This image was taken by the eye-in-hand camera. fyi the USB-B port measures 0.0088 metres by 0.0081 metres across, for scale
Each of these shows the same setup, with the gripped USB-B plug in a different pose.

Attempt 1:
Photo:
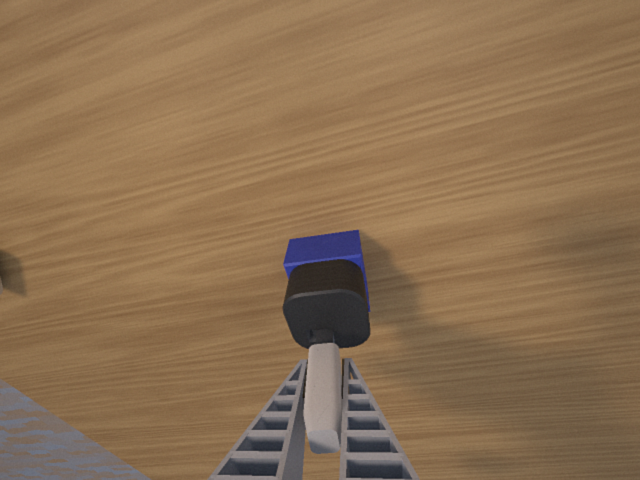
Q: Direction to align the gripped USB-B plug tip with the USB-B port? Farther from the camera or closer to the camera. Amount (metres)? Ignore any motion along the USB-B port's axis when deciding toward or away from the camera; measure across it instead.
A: 0.001 m farther
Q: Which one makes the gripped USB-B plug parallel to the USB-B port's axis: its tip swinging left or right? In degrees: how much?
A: 1° right
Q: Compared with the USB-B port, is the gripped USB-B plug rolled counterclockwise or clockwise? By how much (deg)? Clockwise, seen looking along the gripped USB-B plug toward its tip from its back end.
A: 3° clockwise
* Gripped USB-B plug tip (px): [325, 335]

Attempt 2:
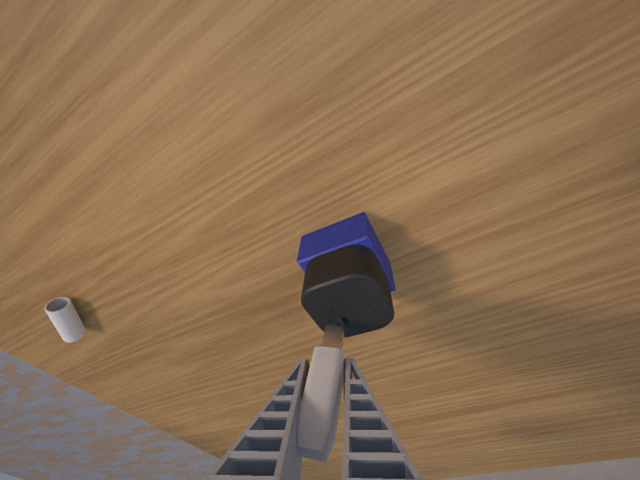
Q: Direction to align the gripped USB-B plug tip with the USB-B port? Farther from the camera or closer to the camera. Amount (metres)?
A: 0.003 m farther
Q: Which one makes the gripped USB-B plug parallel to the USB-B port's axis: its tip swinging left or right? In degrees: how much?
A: 8° left
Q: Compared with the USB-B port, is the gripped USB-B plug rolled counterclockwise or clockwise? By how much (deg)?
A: 19° clockwise
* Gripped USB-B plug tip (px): [335, 330]

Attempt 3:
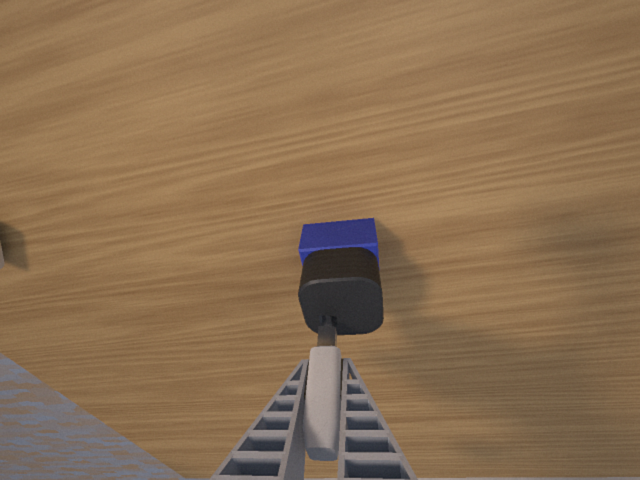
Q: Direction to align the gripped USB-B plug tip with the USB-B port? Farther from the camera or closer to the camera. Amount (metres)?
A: 0.000 m
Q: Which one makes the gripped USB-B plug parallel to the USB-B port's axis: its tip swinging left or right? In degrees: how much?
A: 0°
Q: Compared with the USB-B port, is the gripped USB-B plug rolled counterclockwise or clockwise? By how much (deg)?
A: 0°
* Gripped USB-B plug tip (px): [328, 330]

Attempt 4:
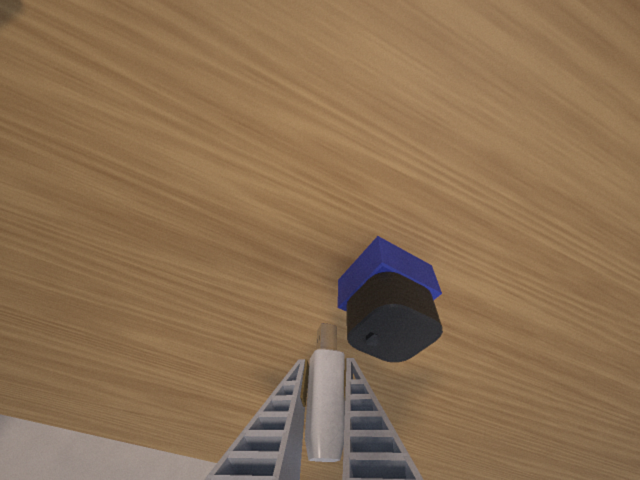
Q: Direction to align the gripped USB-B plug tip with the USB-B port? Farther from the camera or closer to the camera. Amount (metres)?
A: 0.012 m farther
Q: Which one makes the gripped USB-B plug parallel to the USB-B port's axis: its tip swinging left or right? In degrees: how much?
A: 0°
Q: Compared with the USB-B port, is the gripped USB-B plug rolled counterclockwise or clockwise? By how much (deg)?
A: 16° counterclockwise
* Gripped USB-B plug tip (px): [327, 327]

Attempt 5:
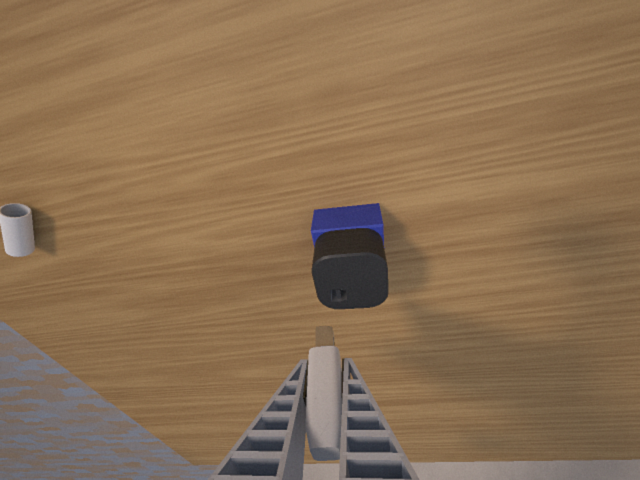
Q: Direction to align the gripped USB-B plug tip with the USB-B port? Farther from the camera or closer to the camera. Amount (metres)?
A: 0.001 m farther
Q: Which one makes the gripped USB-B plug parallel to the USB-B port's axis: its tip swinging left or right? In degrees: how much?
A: 3° right
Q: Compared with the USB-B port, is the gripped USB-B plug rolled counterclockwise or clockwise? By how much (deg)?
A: 0°
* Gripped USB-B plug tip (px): [325, 331]
